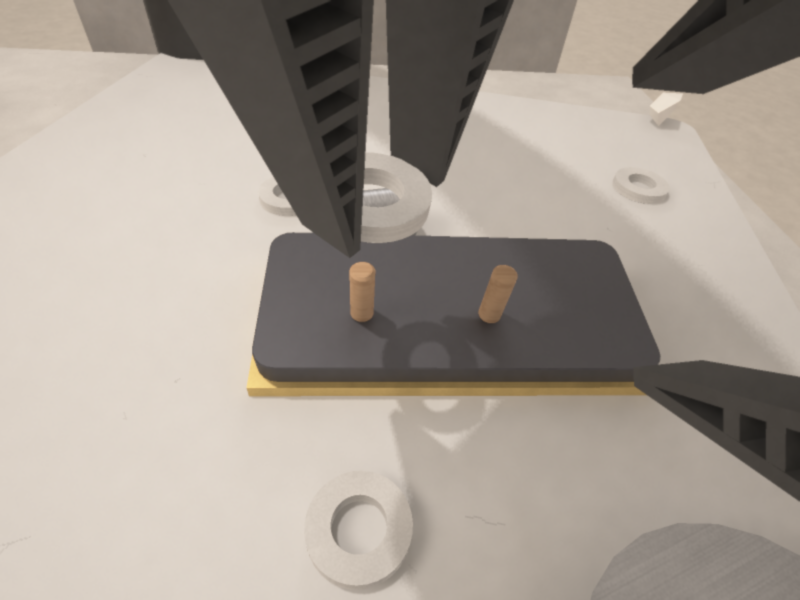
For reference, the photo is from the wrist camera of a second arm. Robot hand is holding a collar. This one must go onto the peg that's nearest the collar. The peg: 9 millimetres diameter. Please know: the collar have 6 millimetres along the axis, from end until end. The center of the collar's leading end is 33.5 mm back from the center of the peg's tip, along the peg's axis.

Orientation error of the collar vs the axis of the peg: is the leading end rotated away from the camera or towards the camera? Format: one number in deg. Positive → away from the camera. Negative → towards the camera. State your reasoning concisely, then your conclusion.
If it were straight, the collar would be seen about 49° from end-on
It's seen about 51° from end-on
Its tail end leans 51 - 49 = 2° away from the camera, so its leading end points towards the camera
So: -2
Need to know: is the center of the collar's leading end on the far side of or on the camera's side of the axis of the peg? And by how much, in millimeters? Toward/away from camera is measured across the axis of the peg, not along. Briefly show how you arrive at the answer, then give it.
Leading end at [371, 203], peg at [362, 269]
Gap along the axis ≈ 33.5 mm
Pushed straight on, it lands at [369, 278]
Its miss has a component of 8.1 px towards the camera
Scale that way ≈ 2.22 px/mm
Offset = 8.1 / 2.22 = 3.6 mm
So: 3.6 mm to the camera's side
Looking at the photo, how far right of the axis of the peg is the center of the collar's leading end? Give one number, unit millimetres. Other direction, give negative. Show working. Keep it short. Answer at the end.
Leading end at [371, 203], peg at [362, 269]
Gap along the axis ≈ 33.5 mm
Pushed straight on, it lands at [369, 278]
Its miss has a component of 6.9 px right
Scale that way ≈ 2.91 px/mm
Offset = 6.9 / 2.91 = 2.4 mm
So: +2.4
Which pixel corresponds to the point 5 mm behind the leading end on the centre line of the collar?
[373, 189]
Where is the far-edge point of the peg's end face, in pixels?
[362, 262]
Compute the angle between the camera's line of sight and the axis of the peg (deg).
40
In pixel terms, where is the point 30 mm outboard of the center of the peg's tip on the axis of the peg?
[363, 203]
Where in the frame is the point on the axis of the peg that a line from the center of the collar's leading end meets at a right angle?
[363, 194]
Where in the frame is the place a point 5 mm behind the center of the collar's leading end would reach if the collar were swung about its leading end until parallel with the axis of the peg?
[372, 189]
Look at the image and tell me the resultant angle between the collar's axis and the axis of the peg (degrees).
4
